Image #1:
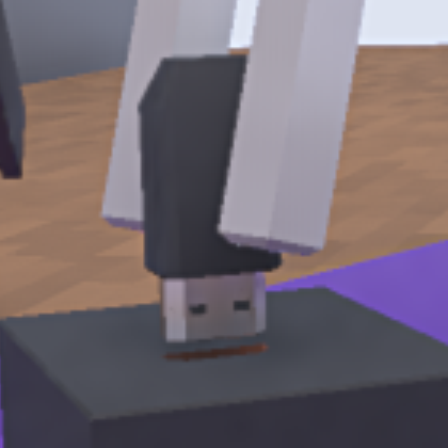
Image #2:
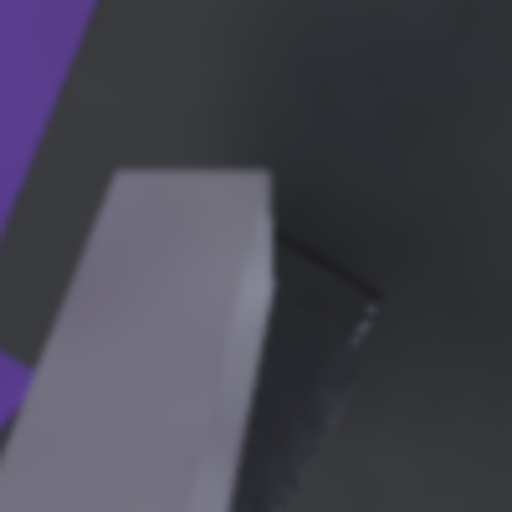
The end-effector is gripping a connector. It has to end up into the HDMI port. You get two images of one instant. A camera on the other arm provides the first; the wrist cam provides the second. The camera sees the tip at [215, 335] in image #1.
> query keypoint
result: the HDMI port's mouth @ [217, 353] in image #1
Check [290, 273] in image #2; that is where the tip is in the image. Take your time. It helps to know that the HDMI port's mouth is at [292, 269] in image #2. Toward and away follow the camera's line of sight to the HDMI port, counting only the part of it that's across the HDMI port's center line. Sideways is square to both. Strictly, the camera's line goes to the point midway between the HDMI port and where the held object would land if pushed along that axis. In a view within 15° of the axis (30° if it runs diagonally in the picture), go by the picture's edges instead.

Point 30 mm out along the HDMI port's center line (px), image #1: [209, 128]
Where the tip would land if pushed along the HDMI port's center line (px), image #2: [300, 259]
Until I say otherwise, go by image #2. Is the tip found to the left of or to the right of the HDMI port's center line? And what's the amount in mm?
0 mm
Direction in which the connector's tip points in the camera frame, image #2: [0.27, -0.30, 0.91]
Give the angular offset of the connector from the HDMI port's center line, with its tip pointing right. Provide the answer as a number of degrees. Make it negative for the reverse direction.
0
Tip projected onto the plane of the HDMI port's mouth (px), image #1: [216, 351]
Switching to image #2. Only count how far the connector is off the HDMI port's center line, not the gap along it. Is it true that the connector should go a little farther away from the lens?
Yes
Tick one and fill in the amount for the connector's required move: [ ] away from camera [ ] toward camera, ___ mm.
Away from camera, 1 mm
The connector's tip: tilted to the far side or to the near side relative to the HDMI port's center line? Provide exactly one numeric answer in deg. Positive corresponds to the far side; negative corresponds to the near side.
0
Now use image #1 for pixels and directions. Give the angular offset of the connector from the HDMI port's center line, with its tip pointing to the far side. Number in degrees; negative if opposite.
0
